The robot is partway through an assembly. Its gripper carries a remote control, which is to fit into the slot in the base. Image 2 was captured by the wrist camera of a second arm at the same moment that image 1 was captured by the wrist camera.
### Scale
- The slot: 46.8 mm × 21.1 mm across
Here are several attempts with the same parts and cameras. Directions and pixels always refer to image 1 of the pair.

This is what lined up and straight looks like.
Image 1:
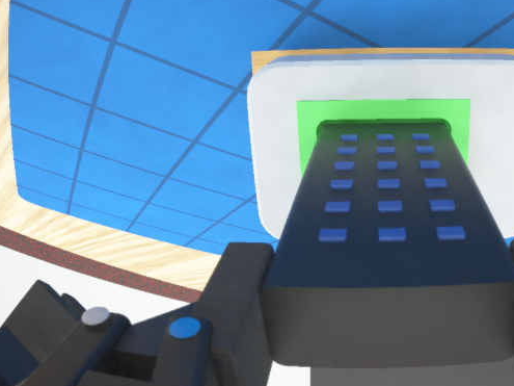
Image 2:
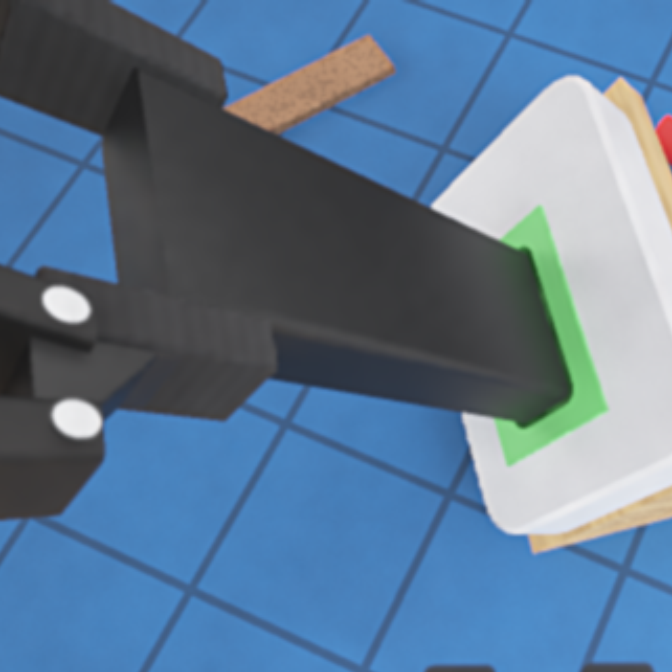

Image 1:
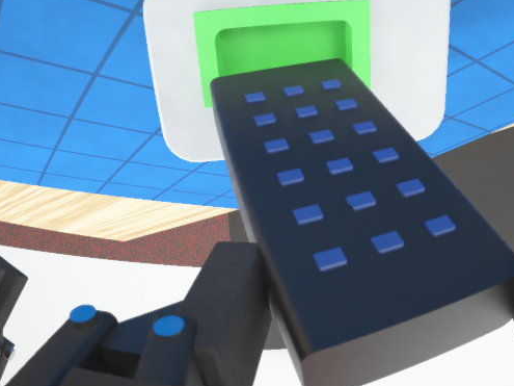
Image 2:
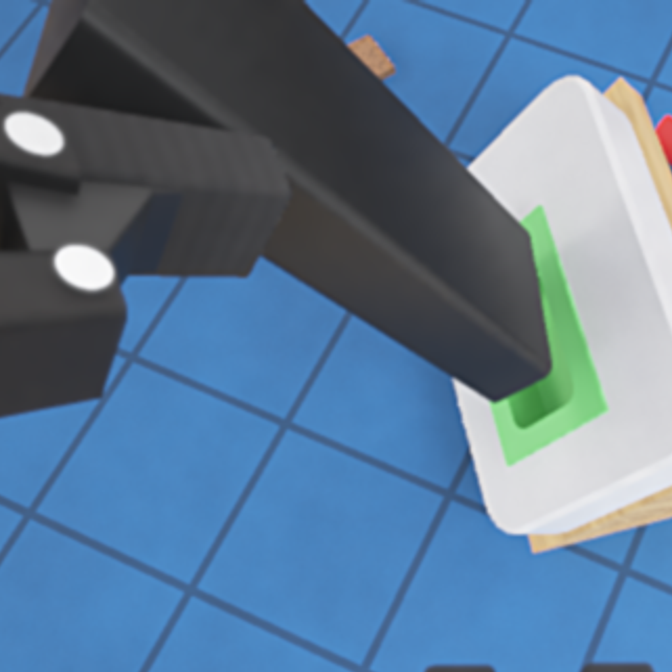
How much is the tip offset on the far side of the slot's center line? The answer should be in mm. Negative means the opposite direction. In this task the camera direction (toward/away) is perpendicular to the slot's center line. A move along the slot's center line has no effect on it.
8.5
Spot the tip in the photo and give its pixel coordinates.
(280, 92)

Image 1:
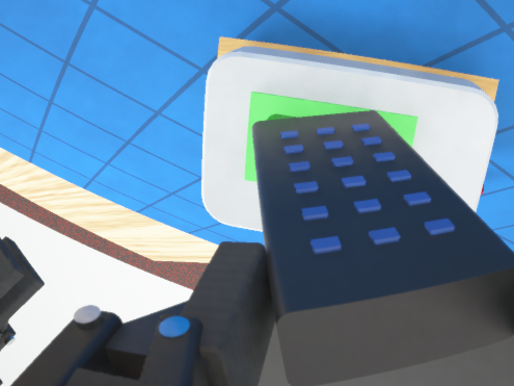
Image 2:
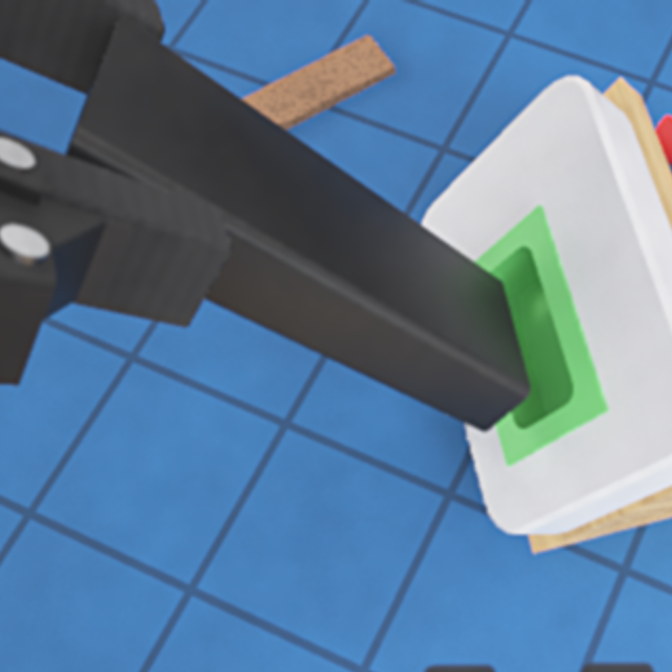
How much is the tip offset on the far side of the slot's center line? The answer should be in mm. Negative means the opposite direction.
-4.8
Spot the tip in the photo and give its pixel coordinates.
(317, 140)

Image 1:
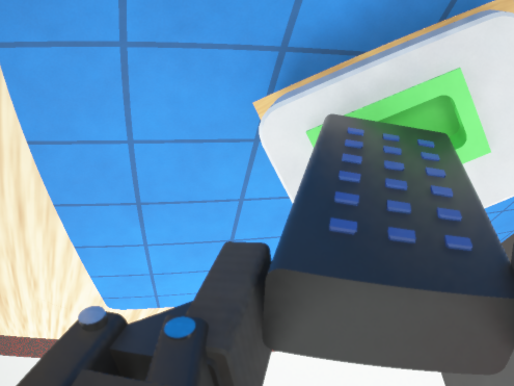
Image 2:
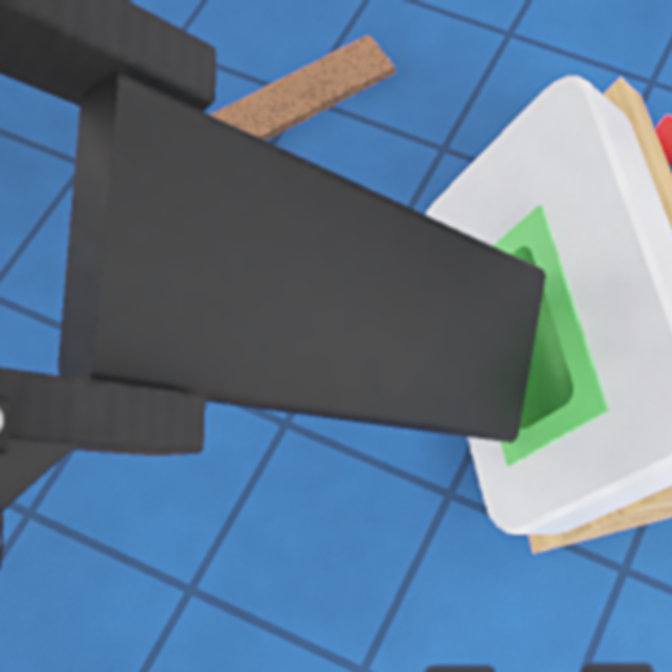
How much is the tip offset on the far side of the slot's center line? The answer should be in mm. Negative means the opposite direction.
-0.7
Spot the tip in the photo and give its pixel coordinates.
(384, 148)
